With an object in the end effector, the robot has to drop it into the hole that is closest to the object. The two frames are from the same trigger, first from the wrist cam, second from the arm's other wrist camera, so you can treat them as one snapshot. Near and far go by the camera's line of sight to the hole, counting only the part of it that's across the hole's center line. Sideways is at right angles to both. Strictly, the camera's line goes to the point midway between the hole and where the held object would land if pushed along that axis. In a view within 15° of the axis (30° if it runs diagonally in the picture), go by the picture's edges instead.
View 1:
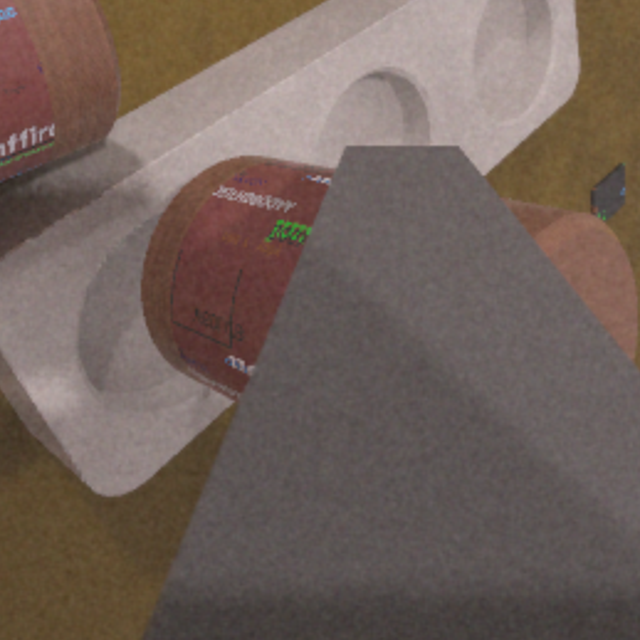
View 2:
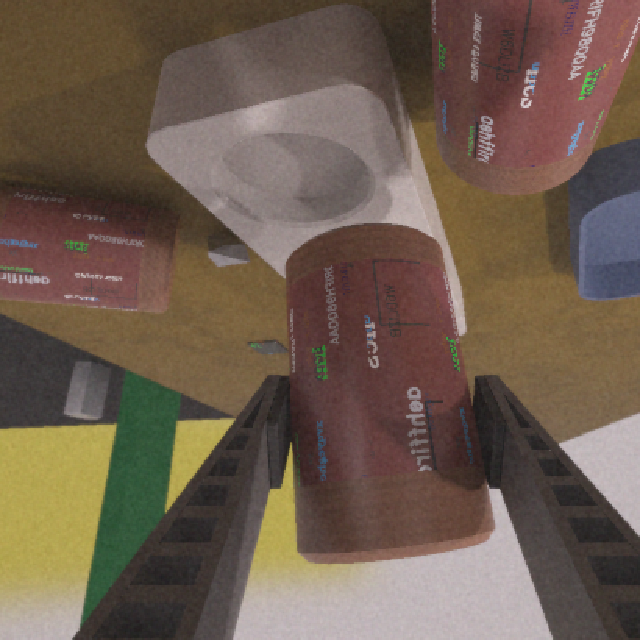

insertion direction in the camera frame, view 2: [-0.03, -0.90, 0.43]
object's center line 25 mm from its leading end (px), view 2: [373, 345]
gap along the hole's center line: 26.4 mm
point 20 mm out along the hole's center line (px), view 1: [236, 343]
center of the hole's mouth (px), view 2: [294, 187]
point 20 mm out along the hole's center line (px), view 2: [292, 244]
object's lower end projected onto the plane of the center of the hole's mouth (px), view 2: [361, 181]
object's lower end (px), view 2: [363, 258]
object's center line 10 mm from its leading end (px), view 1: [271, 278]
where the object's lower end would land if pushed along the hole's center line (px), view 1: [161, 232]

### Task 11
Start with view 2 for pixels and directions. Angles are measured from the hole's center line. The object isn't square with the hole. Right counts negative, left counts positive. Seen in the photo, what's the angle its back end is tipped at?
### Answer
-4.5°

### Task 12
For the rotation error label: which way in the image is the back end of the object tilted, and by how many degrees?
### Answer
Right, 4.5°

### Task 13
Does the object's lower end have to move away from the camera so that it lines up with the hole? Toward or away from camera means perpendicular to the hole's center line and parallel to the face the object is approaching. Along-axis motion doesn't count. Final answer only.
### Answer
yes
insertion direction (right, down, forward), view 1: [-0.74, -0.22, 0.64]
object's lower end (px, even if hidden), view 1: [237, 267]

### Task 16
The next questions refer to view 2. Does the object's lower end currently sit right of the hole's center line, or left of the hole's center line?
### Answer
right

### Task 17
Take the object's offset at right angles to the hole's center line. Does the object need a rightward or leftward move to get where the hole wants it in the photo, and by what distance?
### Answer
Leftward, 20.3 mm
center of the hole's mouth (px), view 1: [181, 313]
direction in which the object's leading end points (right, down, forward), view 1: [-0.74, -0.14, 0.66]

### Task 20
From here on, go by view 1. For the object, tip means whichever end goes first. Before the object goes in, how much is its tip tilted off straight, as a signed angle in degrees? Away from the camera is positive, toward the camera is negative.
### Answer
+2.7°

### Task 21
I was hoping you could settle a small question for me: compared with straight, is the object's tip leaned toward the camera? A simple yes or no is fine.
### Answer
No
